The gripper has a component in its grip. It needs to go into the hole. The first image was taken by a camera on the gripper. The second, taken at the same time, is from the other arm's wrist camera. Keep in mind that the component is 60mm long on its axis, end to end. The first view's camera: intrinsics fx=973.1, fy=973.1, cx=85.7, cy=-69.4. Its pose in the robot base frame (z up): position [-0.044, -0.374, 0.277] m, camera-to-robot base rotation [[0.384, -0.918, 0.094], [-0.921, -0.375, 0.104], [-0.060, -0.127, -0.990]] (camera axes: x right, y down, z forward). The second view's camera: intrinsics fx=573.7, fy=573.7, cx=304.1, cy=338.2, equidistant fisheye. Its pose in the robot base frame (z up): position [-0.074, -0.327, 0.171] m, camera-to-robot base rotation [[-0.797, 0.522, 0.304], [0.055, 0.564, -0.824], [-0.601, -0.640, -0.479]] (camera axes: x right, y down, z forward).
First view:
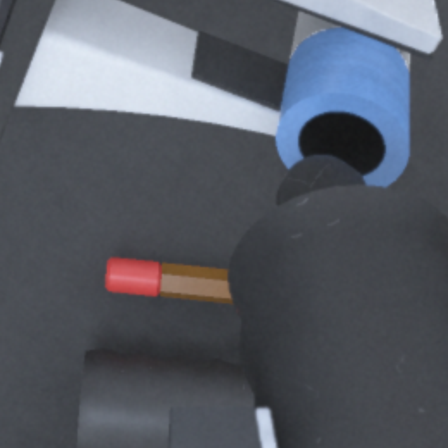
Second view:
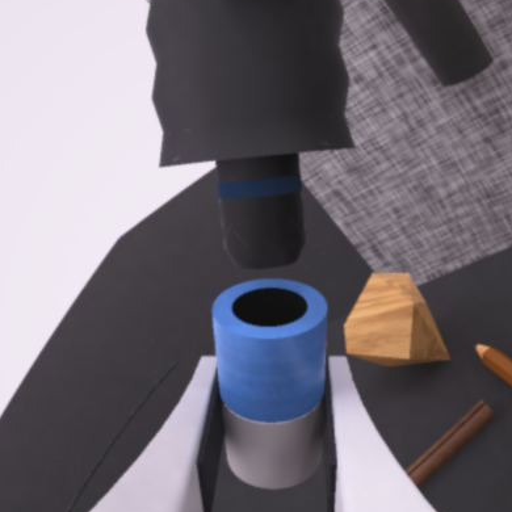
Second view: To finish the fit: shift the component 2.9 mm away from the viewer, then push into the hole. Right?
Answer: No. Swing the component's back end 4.2° to the right and 15.9° toward the viewer, pivoting on its leading end. Then make that move, and guide it straight in.
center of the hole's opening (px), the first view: (341, 145)
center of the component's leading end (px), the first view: (317, 180)
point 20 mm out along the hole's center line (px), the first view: (331, 250)
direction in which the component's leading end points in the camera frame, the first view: [0.00, -0.48, 0.88]
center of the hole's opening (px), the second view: (269, 306)
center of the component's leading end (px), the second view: (267, 262)
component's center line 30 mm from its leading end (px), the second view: (247, 56)
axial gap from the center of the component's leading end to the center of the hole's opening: 9.2 mm
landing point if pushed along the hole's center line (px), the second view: (268, 315)
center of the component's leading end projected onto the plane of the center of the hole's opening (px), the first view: (322, 136)
